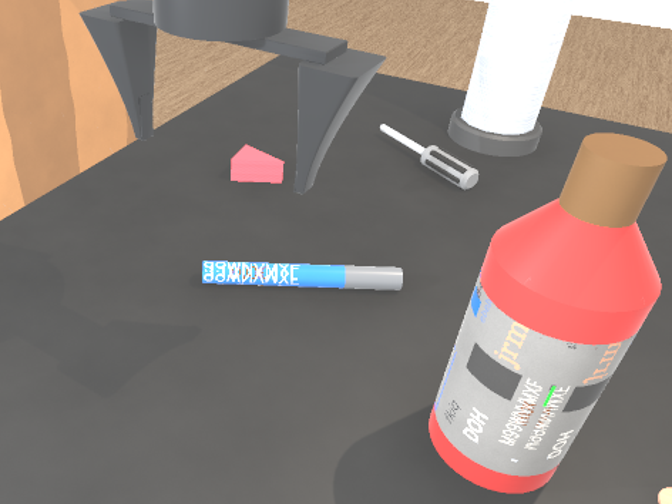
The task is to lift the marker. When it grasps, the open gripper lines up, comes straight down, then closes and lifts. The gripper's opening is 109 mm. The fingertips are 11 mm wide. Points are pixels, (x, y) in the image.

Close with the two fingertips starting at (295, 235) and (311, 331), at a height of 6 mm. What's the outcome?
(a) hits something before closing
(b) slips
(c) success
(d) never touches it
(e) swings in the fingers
c
